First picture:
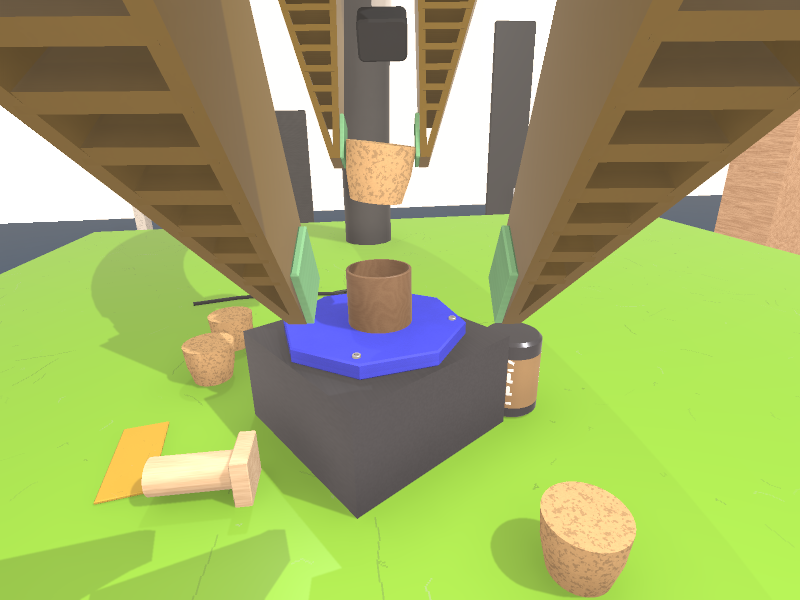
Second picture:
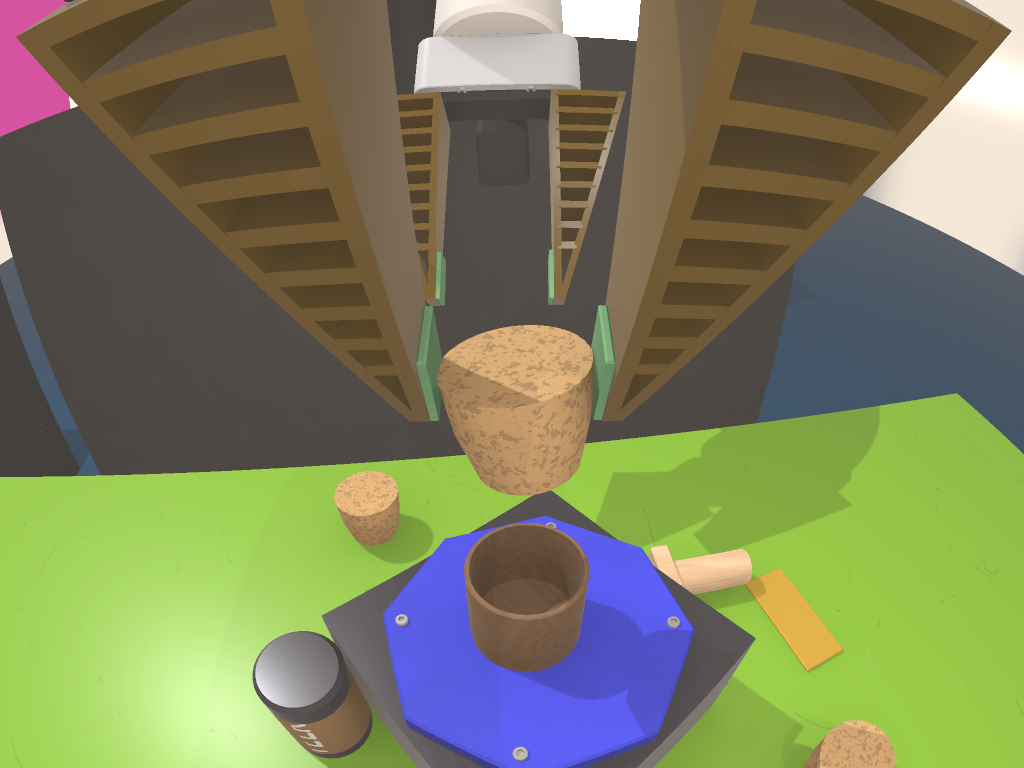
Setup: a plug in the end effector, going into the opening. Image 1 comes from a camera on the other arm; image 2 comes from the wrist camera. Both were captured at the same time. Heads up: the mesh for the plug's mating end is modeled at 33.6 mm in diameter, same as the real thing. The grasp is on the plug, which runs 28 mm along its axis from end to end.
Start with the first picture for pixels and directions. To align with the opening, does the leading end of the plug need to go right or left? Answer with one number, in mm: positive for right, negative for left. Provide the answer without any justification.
0
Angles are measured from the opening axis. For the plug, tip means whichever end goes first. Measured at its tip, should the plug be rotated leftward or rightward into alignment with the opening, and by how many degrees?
Rightward, 7°
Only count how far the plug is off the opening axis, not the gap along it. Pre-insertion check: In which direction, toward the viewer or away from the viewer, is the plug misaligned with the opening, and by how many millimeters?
Toward the viewer, 5 mm
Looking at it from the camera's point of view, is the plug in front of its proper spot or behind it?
front
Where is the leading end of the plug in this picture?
(376, 200)
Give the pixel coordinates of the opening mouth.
(378, 267)
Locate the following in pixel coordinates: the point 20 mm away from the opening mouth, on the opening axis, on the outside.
(377, 232)
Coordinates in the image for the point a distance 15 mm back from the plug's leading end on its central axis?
(378, 170)
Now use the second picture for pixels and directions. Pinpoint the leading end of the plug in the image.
(528, 457)
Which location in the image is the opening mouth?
(526, 567)
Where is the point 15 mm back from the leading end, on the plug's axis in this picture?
(521, 410)
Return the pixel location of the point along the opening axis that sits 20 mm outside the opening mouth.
(527, 521)
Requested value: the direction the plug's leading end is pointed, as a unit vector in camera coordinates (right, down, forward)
[0.13, 0.83, 0.54]
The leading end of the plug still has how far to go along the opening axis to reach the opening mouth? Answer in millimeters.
38 mm
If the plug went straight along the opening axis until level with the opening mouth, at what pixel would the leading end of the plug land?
(526, 554)
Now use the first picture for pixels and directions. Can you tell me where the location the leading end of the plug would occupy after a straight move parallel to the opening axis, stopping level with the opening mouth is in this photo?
(378, 270)
